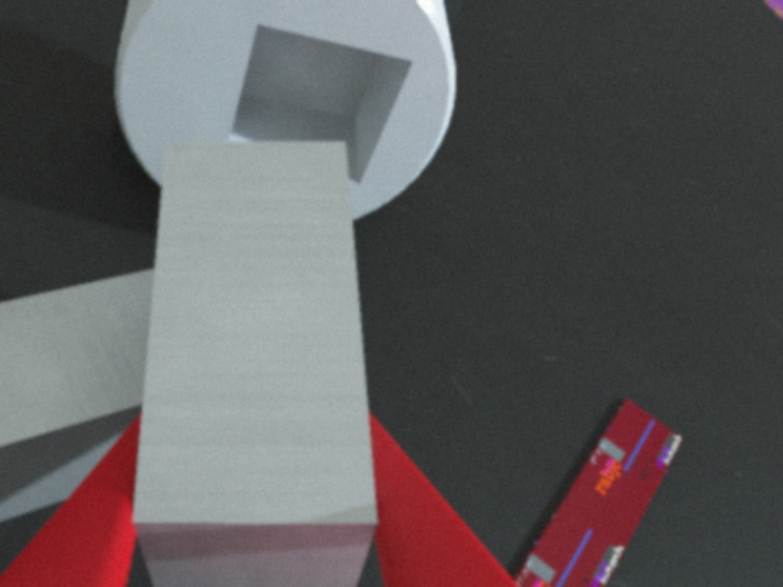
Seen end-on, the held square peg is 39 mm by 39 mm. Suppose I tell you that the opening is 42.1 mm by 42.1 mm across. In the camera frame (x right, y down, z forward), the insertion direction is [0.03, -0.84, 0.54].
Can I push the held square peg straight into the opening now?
No. Tilt the held square peg's tail end 2° toward the viewer, pivoting on its tip. Roll it 13° clockwise, as seen from its tail end. Move the held square peg 14.7 mm to the right and 8.3 mm away from the viewer. Then guide it straight in.

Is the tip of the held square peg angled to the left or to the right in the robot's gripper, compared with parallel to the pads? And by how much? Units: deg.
0°

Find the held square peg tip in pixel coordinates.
(255, 207)

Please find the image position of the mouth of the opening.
(313, 111)

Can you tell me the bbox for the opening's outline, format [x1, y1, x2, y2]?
[225, 24, 413, 184]

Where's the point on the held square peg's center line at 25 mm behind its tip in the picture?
(255, 289)

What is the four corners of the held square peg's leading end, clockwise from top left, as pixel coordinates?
(166, 141), (345, 141), (330, 263), (180, 263)

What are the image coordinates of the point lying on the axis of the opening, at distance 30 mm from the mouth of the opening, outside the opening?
(315, 184)

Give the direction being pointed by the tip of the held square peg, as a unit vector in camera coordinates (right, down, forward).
[0.00, -0.86, 0.51]

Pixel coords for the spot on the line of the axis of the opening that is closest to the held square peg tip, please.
(316, 233)

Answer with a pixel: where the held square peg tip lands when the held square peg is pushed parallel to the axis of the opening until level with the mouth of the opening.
(260, 85)
